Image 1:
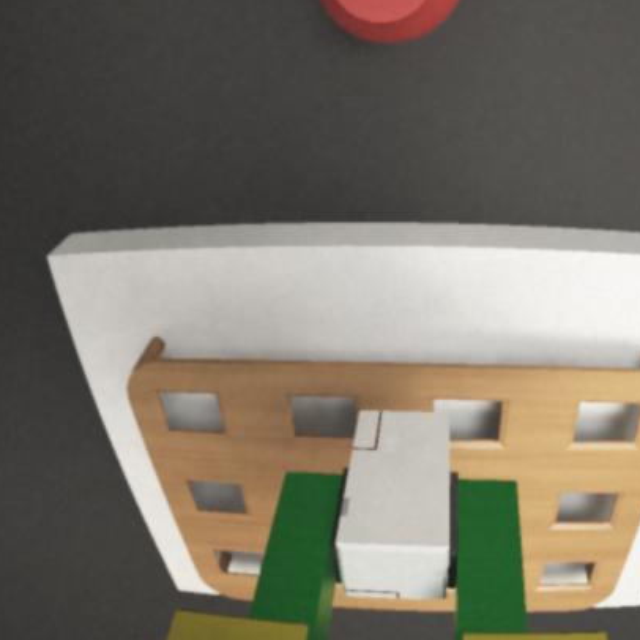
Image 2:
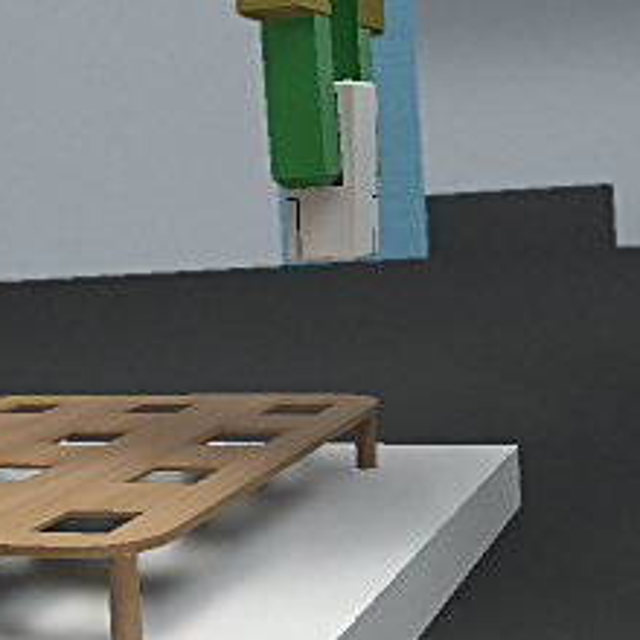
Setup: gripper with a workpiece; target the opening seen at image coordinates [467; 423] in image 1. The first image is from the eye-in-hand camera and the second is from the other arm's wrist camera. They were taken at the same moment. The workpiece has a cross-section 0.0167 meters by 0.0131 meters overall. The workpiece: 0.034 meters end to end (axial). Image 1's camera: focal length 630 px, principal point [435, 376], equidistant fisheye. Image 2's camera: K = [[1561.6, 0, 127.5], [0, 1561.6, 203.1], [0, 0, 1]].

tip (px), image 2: [333, 257]
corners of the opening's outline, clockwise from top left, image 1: [433, 402], [503, 403], [499, 444], [433, 443]

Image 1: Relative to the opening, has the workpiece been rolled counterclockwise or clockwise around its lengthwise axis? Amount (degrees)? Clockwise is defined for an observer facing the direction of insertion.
0 degrees
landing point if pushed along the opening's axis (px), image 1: [414, 326]
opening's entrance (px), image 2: [171, 471]
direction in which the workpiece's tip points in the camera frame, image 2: [0.02, 1.00, 0.03]
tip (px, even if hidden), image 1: [405, 436]
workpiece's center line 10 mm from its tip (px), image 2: [333, 205]

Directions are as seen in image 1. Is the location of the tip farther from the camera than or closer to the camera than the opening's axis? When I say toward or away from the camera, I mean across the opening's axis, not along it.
closer
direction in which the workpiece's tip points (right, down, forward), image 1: [0.02, -0.56, 0.83]
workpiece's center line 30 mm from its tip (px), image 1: [394, 558]

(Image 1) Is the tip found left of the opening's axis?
yes

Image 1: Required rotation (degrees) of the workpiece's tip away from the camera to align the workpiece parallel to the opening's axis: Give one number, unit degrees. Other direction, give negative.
-3
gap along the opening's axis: 39.1 mm
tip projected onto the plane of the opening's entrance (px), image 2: [346, 459]
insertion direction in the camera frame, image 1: [0.02, -0.60, 0.80]
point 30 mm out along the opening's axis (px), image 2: [161, 316]
